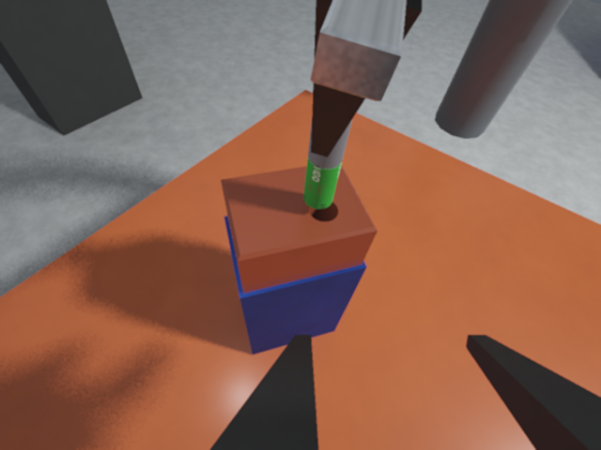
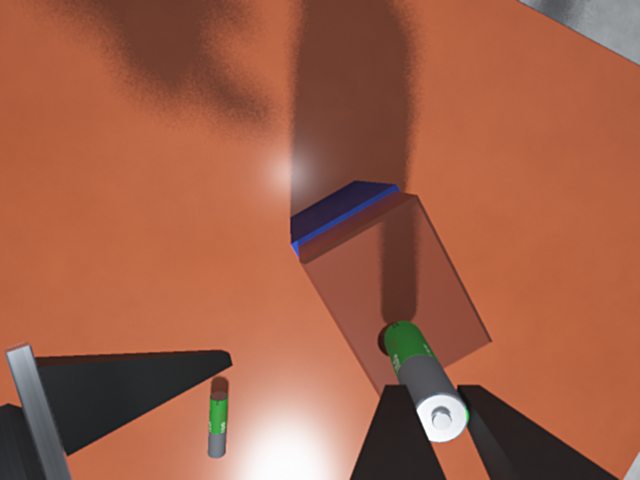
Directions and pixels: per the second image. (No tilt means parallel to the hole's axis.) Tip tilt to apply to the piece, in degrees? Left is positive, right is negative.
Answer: +5°

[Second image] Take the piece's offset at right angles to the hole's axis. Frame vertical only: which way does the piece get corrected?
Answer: Toward the bottom

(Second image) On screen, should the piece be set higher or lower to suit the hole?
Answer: lower
